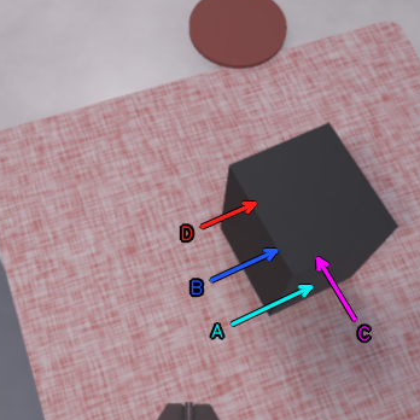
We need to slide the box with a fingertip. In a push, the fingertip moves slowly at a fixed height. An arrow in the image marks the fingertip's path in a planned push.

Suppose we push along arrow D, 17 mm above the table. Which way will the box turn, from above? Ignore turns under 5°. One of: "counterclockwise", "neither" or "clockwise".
clockwise
